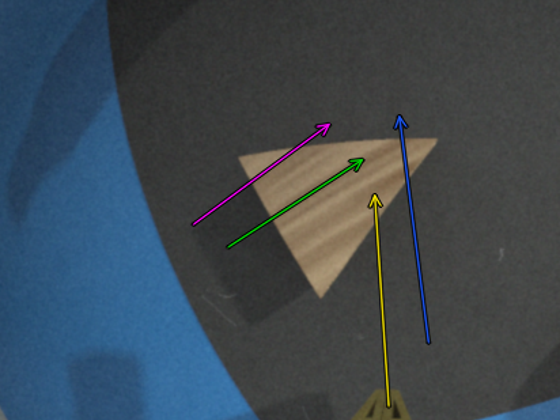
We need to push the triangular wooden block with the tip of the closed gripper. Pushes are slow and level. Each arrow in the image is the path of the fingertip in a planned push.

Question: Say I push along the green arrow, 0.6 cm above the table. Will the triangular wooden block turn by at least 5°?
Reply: Yes.

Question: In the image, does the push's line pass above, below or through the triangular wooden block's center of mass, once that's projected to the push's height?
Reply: Above it

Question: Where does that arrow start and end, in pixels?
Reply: From (228, 247) to (362, 159)
